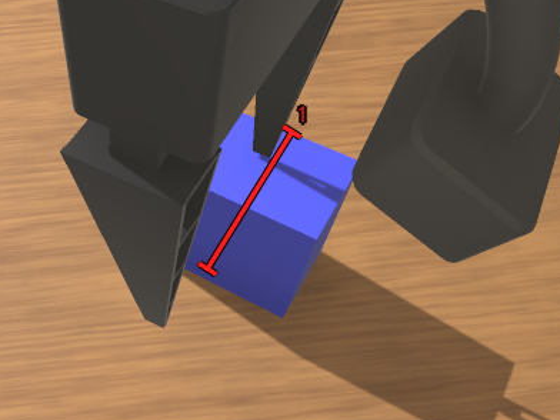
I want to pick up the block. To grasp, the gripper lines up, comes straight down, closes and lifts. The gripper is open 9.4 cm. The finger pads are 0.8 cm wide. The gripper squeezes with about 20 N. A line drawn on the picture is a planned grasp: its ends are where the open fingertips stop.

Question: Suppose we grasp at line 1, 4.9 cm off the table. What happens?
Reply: It's held firmly, and lifts cleanly.
